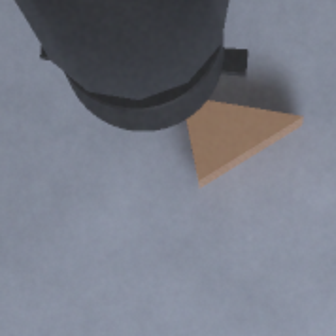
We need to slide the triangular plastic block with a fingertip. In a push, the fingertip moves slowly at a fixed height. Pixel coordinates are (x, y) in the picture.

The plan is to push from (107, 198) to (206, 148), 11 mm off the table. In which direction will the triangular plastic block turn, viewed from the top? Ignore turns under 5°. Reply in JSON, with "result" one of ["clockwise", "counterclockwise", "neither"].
{"result": "neither"}
